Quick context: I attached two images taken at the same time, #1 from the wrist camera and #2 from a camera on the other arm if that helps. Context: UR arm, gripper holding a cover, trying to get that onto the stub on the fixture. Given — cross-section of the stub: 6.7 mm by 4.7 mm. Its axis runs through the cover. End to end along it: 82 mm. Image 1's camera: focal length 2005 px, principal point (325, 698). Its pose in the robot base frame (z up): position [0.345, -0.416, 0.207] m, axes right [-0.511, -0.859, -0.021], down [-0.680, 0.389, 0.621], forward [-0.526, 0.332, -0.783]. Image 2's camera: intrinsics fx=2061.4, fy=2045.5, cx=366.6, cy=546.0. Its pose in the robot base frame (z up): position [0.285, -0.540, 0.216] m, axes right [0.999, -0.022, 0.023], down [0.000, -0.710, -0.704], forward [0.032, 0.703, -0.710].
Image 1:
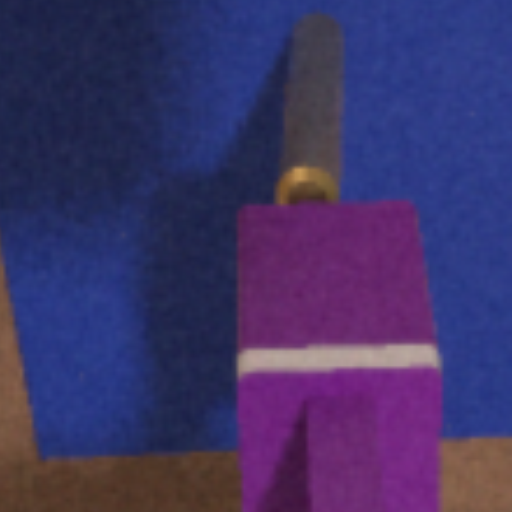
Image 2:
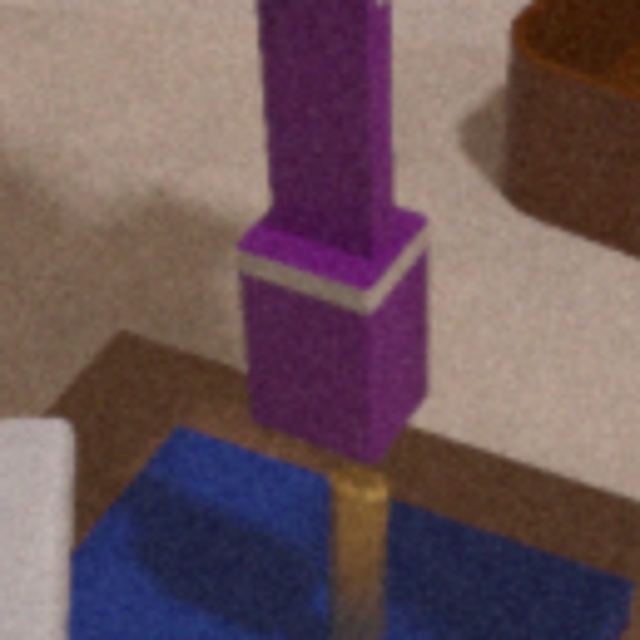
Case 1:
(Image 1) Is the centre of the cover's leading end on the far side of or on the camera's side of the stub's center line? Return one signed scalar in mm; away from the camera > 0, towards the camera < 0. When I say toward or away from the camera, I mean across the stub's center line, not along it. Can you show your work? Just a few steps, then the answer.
Image 1: leading end at (328, 294), stub at (308, 211)
Image 2: leading end at (340, 407), stub at (359, 477)
Let g be the gap along the axis, d the offset away from image 1's camera, and s the offset to the right in image 1
s ≈ 1.8 mm
In image 1 it looks 5.7 mm out along the axis: 0.42 g + 0.91 d - 0.01 s = 5.7
In image 2 it looks 7.2 mm out along the axis: 0.73 g + 0.36 d - 0.58 s = 7.2
Solving: g = 10.6 mm, d = 1.4 mm
=> 1.4

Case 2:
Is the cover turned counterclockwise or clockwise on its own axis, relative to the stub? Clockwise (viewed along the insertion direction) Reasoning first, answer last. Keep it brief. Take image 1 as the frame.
Across its leading end, its midline runs from (240, 297) to (415, 292)
Matched to the stub, that would run from (241, 301) to (415, 288)
So it's rolled about 3° clockwise
=> Clockwise

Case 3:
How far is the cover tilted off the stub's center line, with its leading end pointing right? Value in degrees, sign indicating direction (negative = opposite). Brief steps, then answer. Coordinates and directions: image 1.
Leading end at (328, 294)
20 mm back along its center line: (338, 443)
If it were straight, that would be at (322, 438)
The difference has a component of 17.0 px right
At about 15.43 px/mm, that's 17.0 / 15.43 = 1.1 mm
Its tail end leans asin(1.1 / 20) = 3° that way, so its leading end points left
=> -3

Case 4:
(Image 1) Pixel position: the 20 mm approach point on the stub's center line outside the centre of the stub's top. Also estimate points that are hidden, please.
(299, 337)

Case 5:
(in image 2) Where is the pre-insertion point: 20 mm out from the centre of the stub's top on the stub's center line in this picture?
(363, 333)

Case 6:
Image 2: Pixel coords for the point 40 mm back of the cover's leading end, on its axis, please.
(326, 82)

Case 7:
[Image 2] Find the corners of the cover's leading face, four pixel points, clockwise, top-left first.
(309, 349), (432, 392), (374, 468), (248, 422)

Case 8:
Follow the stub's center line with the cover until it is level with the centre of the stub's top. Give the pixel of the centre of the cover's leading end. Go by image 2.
(339, 482)

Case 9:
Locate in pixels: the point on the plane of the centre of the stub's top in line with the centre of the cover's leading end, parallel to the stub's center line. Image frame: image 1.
(331, 229)

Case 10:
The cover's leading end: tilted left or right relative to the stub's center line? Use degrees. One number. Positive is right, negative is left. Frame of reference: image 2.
3

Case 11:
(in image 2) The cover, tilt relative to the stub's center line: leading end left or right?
Right
